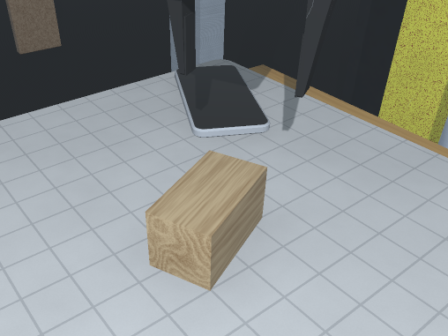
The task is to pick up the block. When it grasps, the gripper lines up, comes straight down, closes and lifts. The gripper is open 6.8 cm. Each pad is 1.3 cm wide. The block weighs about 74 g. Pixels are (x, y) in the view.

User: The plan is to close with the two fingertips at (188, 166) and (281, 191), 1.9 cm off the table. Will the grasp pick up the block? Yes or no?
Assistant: No
